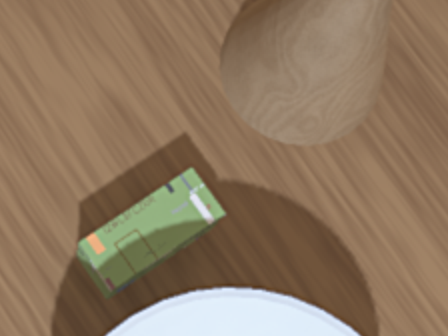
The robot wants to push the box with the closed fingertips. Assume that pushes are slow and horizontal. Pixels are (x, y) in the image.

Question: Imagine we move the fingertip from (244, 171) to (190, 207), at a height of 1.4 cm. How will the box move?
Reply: It slides along with almost no turn.
